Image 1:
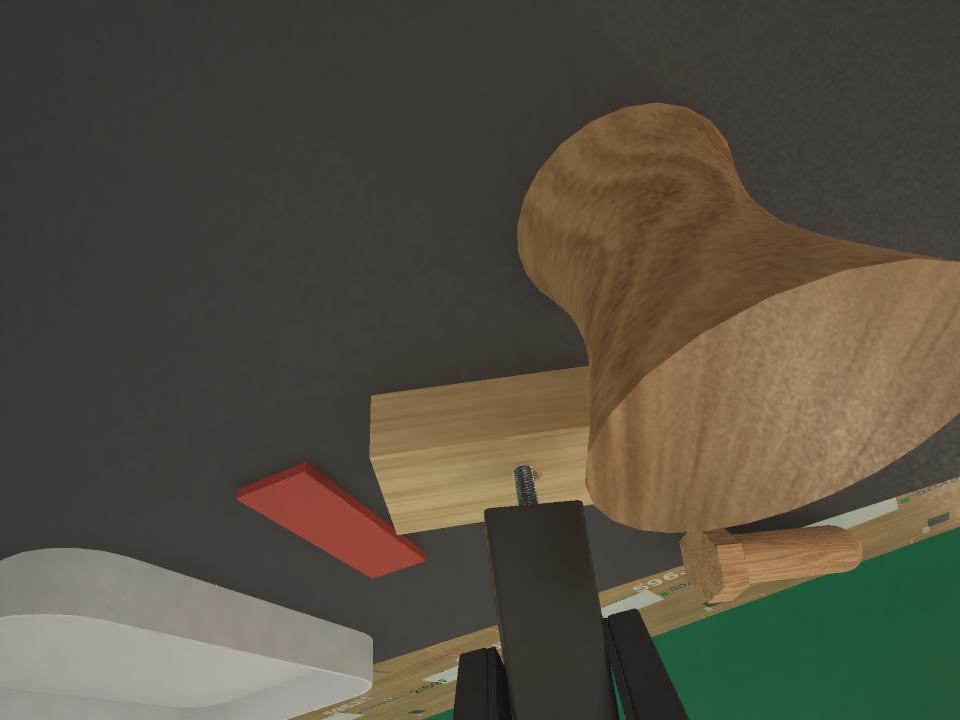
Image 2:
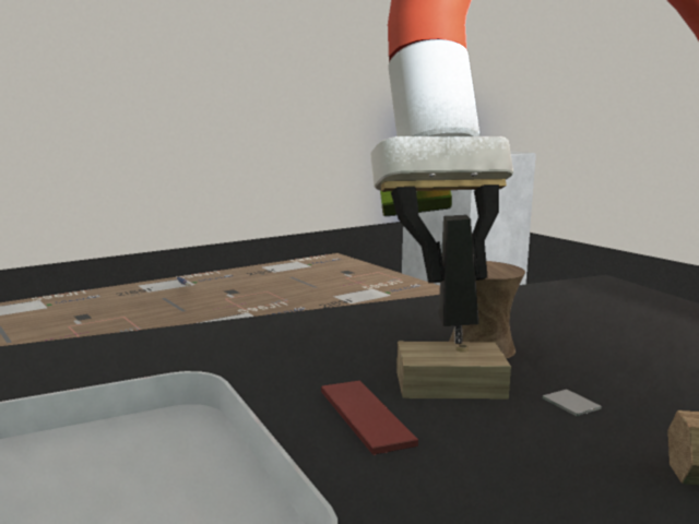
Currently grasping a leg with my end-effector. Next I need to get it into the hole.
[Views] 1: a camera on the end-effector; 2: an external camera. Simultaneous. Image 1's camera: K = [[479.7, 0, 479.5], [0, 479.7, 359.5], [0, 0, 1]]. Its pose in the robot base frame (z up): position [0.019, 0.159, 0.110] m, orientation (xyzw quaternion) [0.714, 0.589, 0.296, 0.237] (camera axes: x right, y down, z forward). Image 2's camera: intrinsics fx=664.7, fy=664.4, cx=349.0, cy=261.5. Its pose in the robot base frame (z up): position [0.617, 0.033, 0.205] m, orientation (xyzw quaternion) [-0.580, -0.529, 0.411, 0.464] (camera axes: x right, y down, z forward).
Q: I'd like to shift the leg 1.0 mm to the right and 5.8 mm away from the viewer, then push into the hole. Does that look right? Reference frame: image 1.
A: No. Tilt the leg's back end 4° to the right, pivoting on its tip. Then make that move, and guide it straight in.

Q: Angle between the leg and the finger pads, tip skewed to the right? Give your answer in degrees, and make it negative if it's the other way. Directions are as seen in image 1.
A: 4
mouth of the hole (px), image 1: (527, 476)
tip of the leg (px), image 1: (522, 468)
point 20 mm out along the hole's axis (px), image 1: (542, 535)
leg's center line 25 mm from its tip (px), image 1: (535, 547)
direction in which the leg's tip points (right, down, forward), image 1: [-0.08, -0.71, 0.70]
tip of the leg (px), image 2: (458, 342)
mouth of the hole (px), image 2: (462, 345)
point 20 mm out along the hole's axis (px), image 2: (463, 320)
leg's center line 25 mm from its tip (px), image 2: (458, 311)
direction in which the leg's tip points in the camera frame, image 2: [0.05, 0.97, 0.25]
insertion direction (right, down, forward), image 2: [-0.01, 0.97, 0.23]
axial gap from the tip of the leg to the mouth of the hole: 0.3 mm
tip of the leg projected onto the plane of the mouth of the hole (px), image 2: (458, 343)
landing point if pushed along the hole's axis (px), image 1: (522, 467)

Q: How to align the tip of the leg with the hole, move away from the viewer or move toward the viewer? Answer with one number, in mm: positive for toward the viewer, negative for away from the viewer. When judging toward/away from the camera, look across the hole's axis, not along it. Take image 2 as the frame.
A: 5.1

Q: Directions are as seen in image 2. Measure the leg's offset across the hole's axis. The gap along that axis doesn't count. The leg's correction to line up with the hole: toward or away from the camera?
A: Toward
